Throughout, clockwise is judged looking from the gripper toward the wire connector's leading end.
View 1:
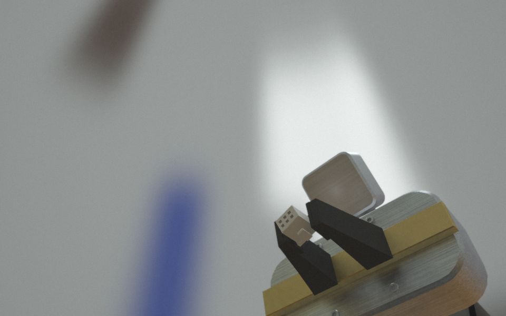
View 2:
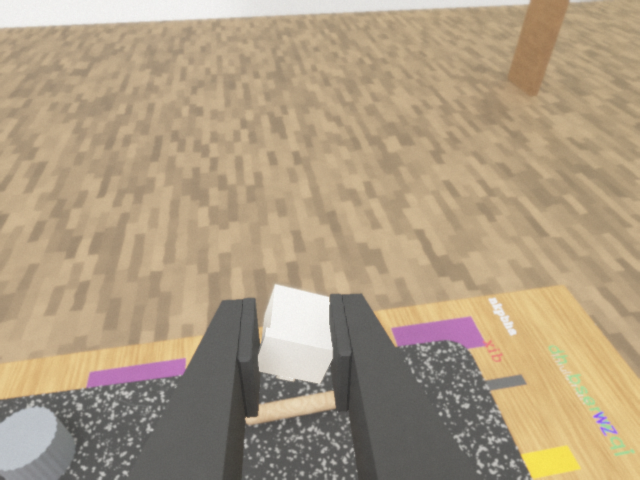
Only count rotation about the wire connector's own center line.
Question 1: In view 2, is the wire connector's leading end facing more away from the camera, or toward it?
away
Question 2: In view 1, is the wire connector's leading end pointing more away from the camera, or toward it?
toward
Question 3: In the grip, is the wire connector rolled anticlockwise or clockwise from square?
clockwise
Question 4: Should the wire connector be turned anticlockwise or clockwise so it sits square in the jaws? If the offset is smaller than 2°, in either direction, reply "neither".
anticlockwise
